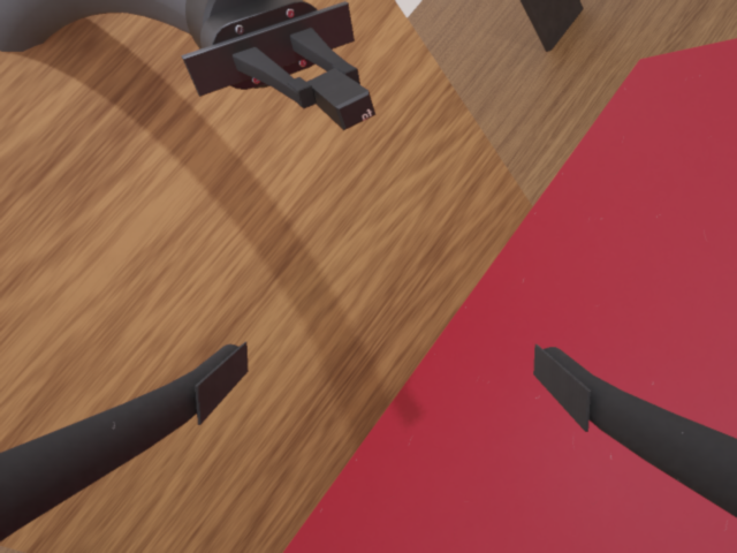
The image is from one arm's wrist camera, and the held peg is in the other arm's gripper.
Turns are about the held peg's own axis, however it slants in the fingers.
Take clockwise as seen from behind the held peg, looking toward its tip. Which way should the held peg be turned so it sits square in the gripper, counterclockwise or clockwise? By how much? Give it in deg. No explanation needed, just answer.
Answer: counterclockwise, 6 deg

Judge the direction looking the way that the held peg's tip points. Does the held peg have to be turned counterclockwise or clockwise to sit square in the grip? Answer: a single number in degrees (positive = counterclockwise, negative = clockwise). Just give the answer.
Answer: 6

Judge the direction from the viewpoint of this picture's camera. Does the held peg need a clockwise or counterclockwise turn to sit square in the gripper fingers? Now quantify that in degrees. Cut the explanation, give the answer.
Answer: clockwise, 6 deg
